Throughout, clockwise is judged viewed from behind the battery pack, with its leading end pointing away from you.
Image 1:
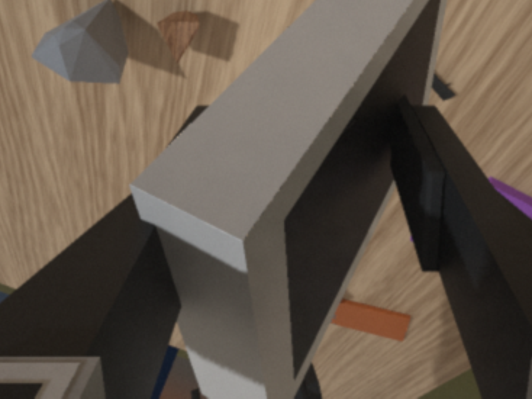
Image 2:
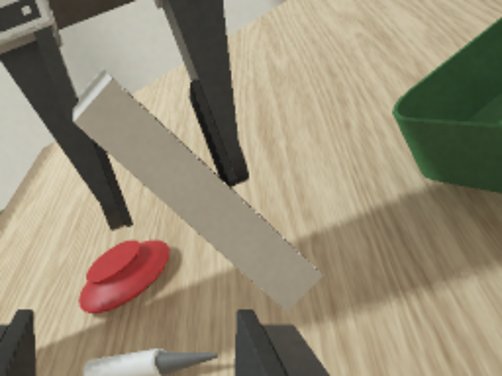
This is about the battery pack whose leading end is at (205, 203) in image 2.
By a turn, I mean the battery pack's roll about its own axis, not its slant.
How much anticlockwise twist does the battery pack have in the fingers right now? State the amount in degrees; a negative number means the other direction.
-28
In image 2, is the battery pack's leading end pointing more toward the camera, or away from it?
Toward
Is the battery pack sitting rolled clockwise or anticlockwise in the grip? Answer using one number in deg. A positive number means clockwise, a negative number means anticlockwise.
28
